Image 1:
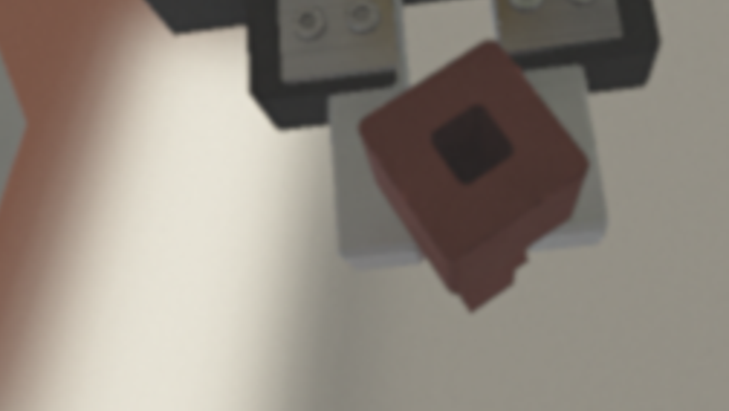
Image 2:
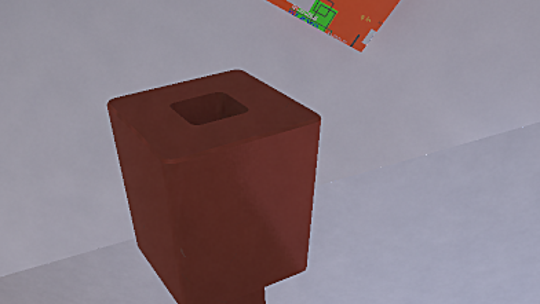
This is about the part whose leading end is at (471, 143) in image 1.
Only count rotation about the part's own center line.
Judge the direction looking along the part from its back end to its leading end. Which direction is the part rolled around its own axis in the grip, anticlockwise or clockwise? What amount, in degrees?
28.4° clockwise
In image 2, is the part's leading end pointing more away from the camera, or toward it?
toward
